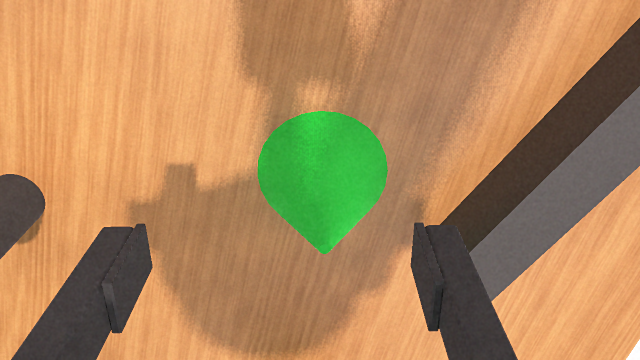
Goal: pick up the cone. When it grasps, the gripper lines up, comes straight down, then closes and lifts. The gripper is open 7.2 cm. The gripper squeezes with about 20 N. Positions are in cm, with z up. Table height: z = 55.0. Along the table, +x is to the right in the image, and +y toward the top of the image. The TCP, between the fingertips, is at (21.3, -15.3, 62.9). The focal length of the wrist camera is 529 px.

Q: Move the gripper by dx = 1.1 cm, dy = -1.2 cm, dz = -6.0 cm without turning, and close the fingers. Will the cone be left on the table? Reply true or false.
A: false
